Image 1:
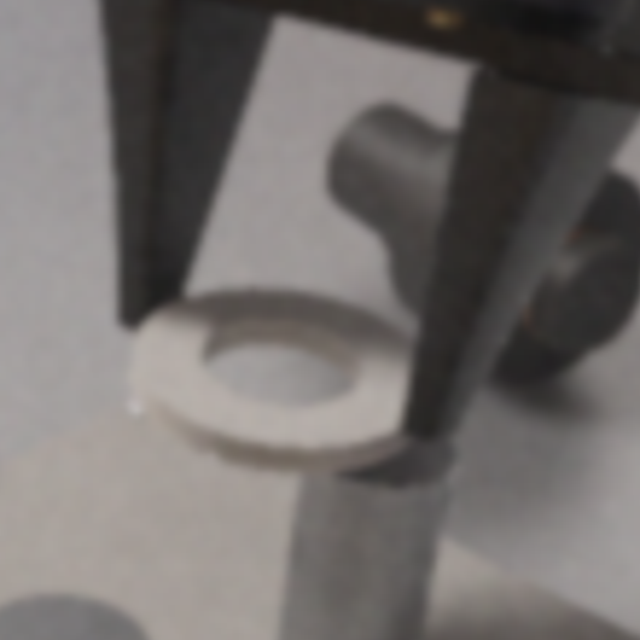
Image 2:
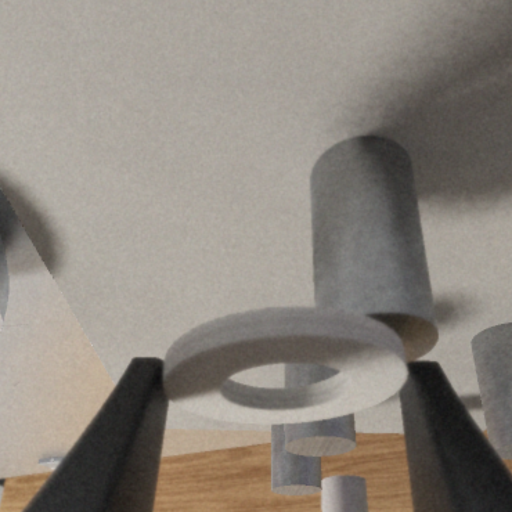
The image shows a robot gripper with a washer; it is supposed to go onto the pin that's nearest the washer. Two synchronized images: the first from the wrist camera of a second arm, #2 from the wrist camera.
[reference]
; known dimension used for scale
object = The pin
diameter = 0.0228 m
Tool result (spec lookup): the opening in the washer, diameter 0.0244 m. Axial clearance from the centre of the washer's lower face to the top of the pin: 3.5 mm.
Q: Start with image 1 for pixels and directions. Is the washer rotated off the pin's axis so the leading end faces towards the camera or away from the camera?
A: Away

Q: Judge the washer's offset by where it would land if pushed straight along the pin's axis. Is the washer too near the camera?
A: No

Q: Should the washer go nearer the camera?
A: Yes

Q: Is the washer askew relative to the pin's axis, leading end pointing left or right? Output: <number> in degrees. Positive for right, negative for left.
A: -1
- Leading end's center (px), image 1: [278, 389]
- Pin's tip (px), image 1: [380, 445]
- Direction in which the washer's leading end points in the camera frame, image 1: [-0.07, 0.77, 0.63]
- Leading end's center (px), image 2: [284, 365]
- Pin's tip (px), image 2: [376, 344]
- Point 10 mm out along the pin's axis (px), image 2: [381, 393]
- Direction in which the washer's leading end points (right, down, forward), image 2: [-0.05, -0.93, 0.37]
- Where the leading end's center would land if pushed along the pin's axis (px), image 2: [284, 348]
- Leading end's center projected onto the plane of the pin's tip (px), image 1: [275, 409]

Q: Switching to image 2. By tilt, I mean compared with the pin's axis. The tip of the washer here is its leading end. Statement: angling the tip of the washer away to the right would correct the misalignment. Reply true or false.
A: true

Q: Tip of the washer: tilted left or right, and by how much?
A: Left by 2°

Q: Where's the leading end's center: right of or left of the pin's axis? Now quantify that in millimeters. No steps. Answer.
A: 17.6 mm left
